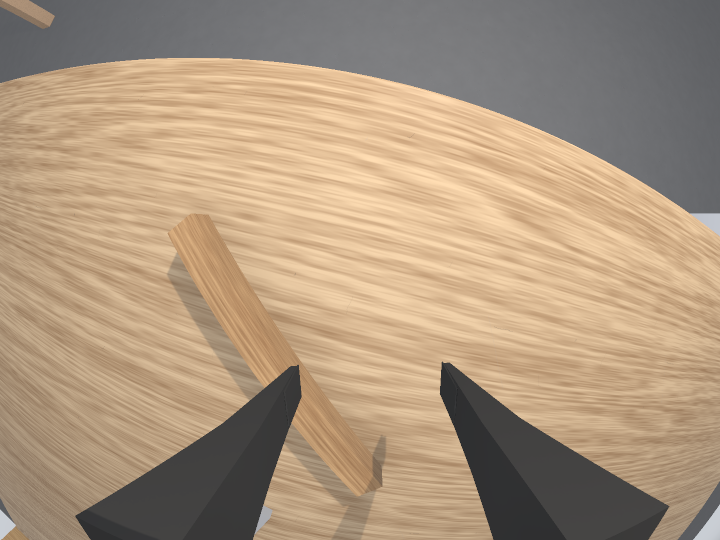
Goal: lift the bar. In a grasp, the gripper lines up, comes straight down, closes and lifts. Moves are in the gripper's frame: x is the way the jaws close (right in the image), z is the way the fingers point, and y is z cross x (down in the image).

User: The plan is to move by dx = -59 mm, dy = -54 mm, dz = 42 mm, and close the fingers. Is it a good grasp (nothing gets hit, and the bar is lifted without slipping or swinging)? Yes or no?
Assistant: No

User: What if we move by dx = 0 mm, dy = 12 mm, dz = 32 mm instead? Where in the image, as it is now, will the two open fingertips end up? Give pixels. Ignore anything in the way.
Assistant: [312, 375] and [428, 372]

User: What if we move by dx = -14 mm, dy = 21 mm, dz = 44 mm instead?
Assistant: [294, 379] and [402, 378]
